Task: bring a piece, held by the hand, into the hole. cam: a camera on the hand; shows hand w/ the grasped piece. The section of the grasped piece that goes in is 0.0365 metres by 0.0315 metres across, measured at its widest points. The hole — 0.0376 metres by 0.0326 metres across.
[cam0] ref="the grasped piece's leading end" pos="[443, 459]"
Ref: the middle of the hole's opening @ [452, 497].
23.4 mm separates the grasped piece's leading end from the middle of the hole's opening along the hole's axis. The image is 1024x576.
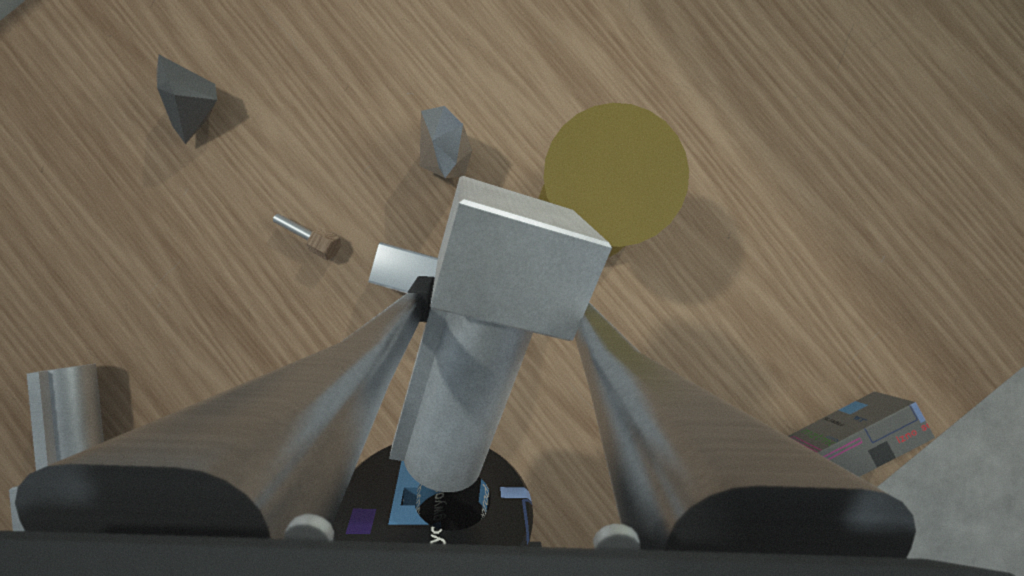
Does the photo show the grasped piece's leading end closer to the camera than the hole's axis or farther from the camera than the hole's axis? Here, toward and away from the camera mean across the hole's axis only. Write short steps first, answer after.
Leading end at [443, 459], hole at [452, 497]
Gap along the axis ≈ 23.4 mm
Pushed straight in, it lands at [439, 503]
Its miss has a component of 6.7 px closer to the camera
Scale that way ≈ 1.94 px/mm
Offset = 6.7 / 1.94 = 3.5 mm
Answer: Closer

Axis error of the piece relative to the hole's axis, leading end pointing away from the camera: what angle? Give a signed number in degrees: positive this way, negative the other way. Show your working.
If it were straight, the piece would be seen about 47° from end-on
It's seen about 47° from end-on
Its rear end leans 47 - 47 = 0°
Answer: 0

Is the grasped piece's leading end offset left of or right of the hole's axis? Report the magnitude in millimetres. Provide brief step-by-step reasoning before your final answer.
Leading end at [443, 459], hole at [452, 497]
Gap along the axis ≈ 23.4 mm
Pushed straight in, it lands at [439, 503]
Its miss has a component of 12.9 px left
Scale that way ≈ 2.37 px/mm
Offset = 12.9 / 2.37 = 5.4 mm
Answer: Left, 5.4 mm

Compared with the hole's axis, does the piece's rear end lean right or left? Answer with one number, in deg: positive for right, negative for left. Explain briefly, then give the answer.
Leading end at [443, 459]
50 mm back along its center line: [477, 355]
If it were straight, that would be at [451, 349]
The difference has a component of 26.4 px right
At about 2.79 px/mm, that's 26.4 / 2.79 = 9.5 mm
Its rear end leans asin(9.5 / 50) = 11° that way, so its leading end points left
Answer: 11
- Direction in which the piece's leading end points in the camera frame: [-0.31, 0.89, 0.34]
